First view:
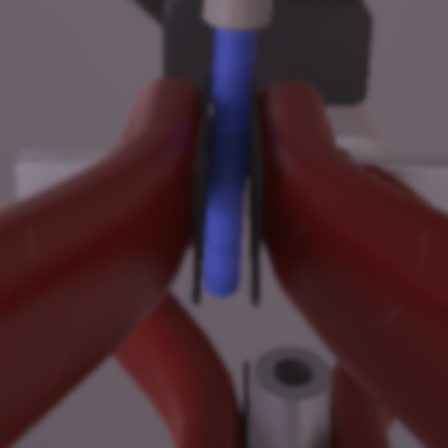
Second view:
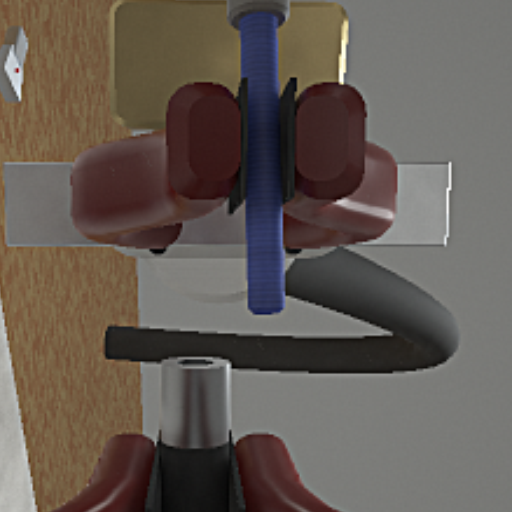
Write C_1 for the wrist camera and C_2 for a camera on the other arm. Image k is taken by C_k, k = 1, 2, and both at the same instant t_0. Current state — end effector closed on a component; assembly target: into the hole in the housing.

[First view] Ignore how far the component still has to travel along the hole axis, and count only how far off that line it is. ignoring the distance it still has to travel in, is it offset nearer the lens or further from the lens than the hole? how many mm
further from the lens, 4.9 mm

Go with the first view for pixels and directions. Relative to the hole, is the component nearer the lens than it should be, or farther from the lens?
Farther

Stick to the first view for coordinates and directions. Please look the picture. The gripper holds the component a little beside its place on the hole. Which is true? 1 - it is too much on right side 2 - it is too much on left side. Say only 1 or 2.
2

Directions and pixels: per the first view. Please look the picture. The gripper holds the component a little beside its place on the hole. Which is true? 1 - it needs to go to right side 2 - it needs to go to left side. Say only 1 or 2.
1

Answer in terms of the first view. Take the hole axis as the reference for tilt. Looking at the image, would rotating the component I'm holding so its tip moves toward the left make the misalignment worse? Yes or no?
Yes

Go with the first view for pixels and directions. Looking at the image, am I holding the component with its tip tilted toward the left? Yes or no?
Yes

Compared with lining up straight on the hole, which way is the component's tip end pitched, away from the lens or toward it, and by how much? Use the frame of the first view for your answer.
Away from the lens, 6°

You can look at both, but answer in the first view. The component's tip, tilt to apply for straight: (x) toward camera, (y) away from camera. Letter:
x

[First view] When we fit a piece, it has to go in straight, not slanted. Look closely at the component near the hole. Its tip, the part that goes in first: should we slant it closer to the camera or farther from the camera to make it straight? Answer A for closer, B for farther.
A
